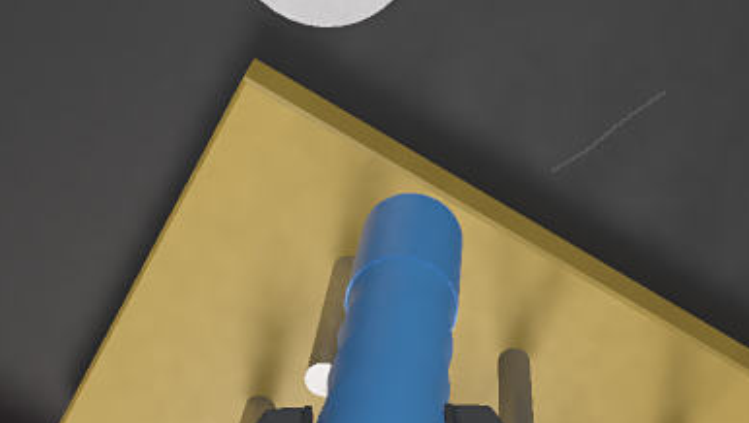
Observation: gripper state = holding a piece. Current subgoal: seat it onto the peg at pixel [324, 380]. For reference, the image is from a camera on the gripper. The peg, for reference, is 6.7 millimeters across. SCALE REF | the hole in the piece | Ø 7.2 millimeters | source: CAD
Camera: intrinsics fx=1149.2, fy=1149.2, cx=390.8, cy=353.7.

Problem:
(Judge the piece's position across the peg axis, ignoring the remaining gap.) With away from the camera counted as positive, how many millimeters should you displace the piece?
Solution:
30.5 mm
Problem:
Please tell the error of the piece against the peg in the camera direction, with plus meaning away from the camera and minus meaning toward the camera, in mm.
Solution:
-30.5 mm
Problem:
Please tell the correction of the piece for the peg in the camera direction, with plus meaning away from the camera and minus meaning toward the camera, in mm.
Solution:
+30.5 mm
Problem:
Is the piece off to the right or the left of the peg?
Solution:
It's off to the right.
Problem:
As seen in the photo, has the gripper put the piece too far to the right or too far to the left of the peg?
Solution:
It has put it too far to the right.
